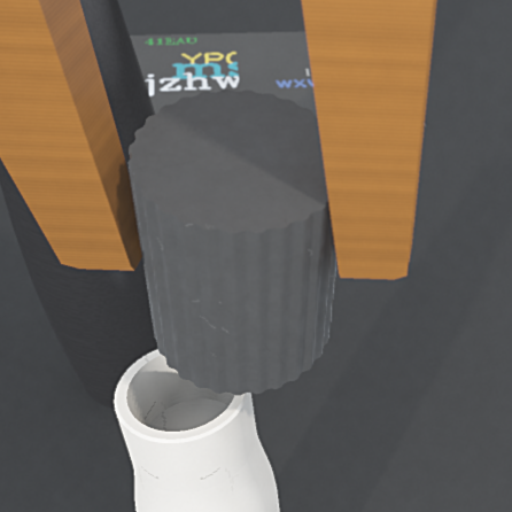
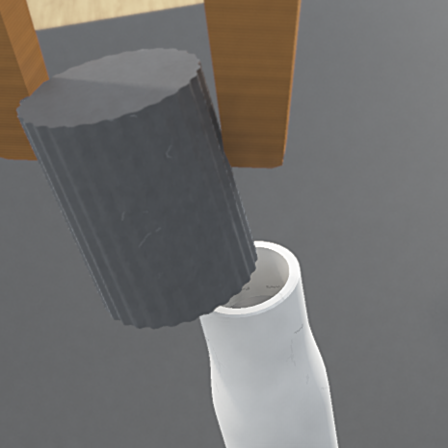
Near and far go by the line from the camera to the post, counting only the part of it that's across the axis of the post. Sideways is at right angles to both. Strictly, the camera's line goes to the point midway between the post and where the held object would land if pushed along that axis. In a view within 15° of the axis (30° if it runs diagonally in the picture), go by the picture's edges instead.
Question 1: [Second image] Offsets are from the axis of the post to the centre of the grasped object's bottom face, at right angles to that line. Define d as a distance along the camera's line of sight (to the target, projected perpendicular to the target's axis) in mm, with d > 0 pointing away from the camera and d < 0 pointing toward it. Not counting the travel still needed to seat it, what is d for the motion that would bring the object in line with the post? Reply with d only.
3
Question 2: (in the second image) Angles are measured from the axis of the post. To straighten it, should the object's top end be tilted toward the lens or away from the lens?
Toward the lens, 6 degrees.
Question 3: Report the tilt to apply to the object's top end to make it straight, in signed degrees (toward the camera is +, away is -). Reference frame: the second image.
+6°
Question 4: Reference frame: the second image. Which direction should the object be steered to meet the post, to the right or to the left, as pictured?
It should be steered to the right.
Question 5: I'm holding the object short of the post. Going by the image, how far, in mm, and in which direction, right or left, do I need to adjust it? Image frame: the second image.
8 mm, right
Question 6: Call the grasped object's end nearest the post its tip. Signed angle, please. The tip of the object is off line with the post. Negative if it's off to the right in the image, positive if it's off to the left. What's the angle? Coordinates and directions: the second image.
-4°
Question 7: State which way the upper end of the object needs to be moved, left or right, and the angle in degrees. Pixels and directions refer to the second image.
Right, 4 degrees
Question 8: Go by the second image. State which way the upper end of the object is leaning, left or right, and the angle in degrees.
Left, 4 degrees
